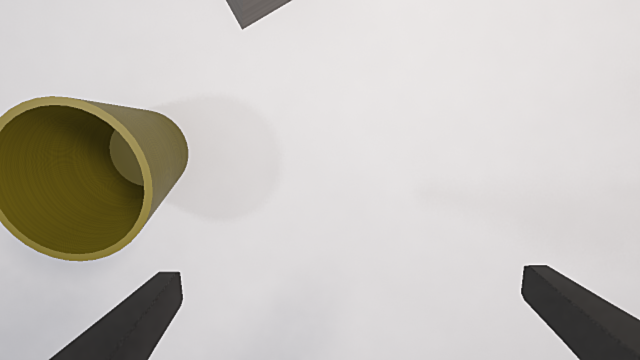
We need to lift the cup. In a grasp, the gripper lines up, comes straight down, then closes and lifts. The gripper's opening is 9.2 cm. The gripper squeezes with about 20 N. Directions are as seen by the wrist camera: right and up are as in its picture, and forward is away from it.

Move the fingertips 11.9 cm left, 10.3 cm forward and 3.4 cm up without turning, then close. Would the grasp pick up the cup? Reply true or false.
true

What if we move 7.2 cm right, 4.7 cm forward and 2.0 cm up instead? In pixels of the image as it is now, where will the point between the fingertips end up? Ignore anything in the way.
[527, 200]
